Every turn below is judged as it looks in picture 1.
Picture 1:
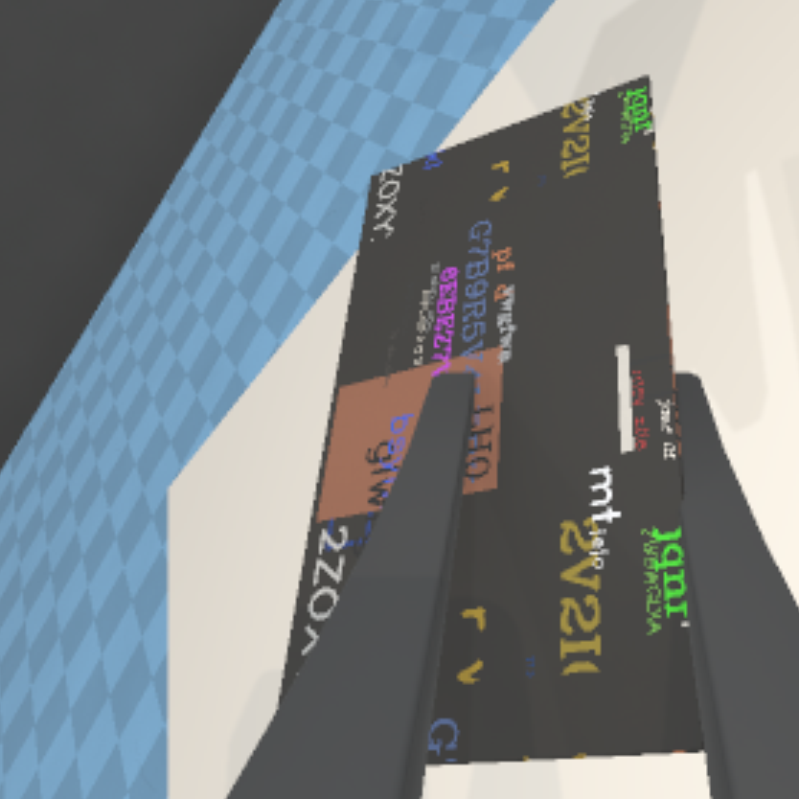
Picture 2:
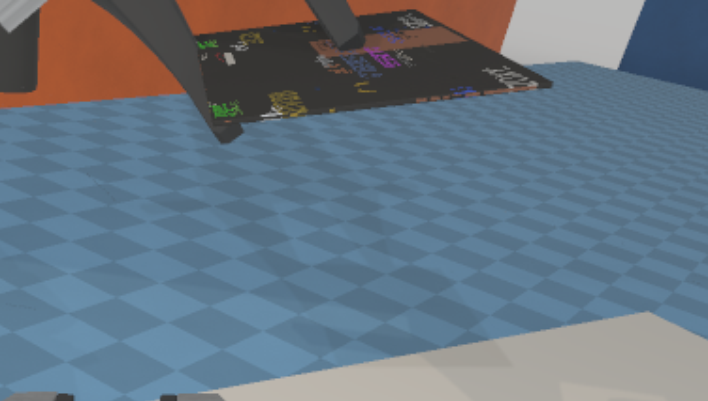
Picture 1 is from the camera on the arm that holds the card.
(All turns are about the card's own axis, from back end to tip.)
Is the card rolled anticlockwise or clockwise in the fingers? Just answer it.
Anticlockwise
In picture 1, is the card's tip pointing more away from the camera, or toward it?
Away
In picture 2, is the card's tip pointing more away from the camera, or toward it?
Toward
